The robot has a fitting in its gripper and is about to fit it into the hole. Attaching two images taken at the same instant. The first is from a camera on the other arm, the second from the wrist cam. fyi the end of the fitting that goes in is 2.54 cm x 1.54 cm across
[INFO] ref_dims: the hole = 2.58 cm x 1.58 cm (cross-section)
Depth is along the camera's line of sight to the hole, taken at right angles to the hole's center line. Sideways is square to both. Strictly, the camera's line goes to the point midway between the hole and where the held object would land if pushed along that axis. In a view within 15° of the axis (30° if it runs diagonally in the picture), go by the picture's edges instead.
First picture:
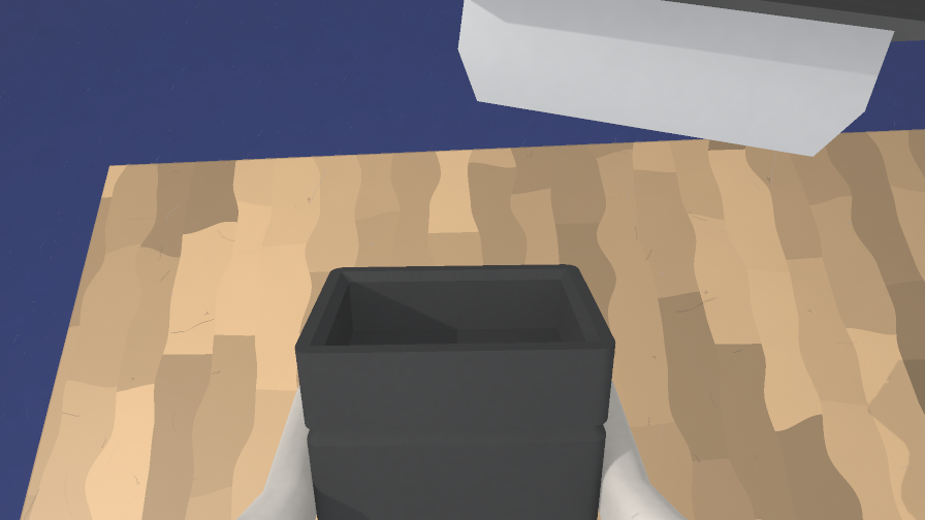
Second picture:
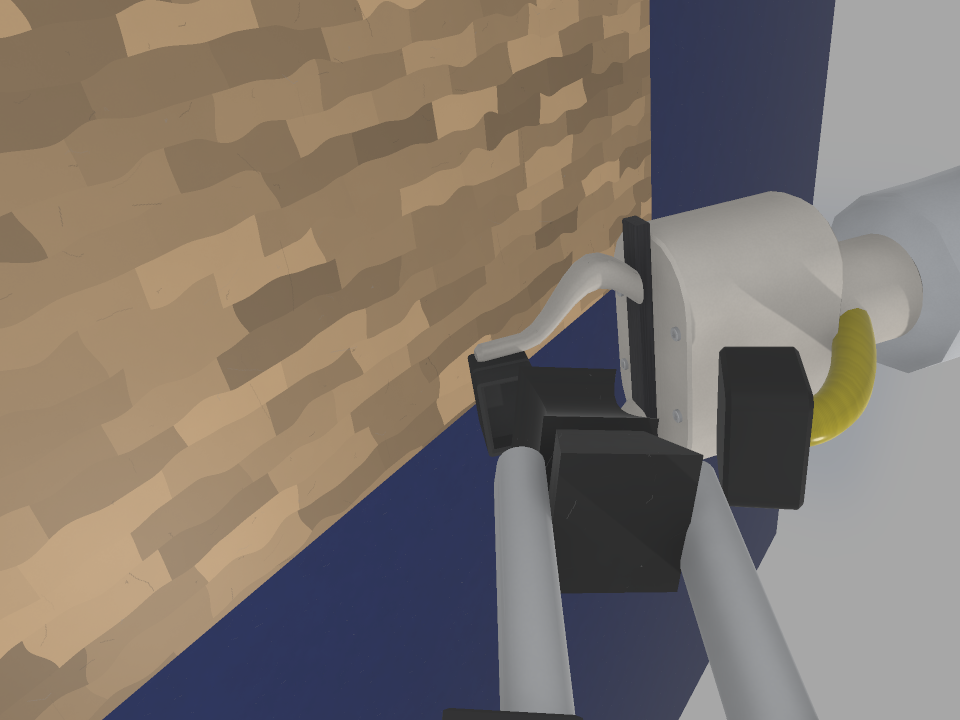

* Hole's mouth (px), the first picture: (455, 302)
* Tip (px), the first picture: (633, 117)
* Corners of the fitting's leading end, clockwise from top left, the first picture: (477, 101), (506, 90), (762, 131), (812, 156)
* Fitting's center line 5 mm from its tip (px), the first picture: (649, 49)
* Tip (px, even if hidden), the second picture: (556, 407)
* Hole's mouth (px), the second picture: (511, 415)
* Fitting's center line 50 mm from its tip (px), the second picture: (601, 488)
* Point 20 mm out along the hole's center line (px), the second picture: (524, 448)
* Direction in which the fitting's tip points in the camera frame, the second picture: [-0.11, -0.32, 0.94]
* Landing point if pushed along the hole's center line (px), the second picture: (540, 374)
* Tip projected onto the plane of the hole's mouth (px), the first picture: (609, 357)
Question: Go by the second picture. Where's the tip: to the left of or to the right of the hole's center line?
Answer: Right
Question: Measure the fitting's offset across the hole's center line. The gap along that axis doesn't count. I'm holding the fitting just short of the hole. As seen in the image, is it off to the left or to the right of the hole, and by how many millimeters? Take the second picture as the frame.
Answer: To the right, 14.6 mm
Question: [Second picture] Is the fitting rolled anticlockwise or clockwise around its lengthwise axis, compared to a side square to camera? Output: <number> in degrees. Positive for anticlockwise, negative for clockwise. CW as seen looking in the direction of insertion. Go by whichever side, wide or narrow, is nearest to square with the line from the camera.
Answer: -32.5
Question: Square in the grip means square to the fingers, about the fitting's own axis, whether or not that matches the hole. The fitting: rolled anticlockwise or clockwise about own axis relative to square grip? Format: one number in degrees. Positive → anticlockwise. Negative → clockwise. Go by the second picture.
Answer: 1.4
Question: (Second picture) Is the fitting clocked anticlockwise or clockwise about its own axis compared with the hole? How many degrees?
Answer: Clockwise, 14.0°
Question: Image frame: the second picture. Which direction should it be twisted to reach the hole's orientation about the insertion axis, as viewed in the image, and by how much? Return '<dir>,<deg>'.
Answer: counterclockwise,14.0
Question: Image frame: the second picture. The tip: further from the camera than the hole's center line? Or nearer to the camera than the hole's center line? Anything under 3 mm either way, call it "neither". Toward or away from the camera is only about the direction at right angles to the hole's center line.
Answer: Nearer
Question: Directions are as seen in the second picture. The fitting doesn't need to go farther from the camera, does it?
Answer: Yes, it does.
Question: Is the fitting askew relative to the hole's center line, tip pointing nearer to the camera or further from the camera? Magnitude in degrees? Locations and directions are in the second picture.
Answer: Further, 8.3°
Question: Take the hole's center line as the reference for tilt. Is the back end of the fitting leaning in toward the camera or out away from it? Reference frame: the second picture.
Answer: toward
